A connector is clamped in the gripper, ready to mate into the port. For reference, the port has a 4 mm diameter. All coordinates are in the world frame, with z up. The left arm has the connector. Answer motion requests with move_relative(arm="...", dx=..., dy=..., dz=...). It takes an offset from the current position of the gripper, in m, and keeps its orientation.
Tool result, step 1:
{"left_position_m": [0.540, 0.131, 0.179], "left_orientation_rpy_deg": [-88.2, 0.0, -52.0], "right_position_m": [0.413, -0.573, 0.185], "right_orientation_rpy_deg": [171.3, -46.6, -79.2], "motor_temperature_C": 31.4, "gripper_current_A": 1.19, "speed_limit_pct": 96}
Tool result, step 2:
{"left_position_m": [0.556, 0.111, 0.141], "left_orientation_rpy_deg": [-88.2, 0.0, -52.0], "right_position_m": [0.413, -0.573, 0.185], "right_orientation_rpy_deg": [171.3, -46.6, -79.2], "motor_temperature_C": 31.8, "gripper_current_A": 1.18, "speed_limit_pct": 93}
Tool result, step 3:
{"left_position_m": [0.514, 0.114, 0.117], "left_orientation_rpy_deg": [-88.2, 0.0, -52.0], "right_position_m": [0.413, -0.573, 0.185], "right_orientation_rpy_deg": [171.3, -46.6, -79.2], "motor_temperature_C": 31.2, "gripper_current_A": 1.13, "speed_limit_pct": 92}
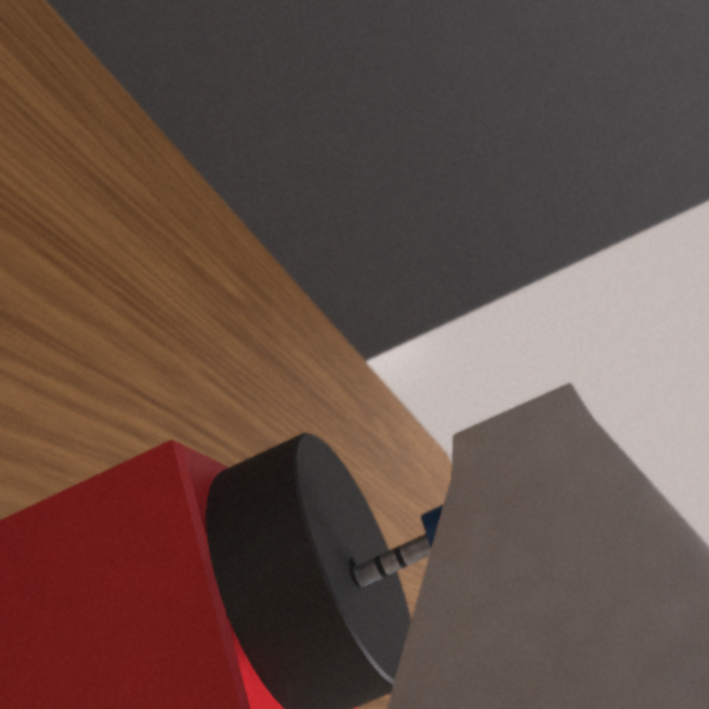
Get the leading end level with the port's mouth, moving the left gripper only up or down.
move_relative(arm="left", dx=0.000, dy=0.000, dz=0.000)

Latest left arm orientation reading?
[-88.2, 0.0, -52.0]

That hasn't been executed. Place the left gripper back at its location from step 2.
move_relative(arm="left", dx=0.042, dy=-0.003, dz=0.024)

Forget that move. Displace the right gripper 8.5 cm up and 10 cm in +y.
move_relative(arm="right", dx=0.000, dy=0.100, dz=0.085)
